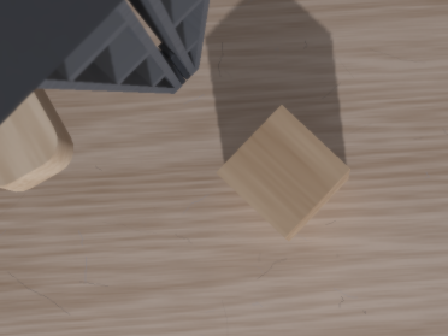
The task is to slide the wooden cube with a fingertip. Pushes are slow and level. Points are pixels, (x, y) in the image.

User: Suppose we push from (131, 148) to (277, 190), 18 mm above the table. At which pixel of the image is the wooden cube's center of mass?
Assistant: (285, 176)

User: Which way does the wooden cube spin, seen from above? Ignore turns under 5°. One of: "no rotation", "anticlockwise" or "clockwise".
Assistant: anticlockwise
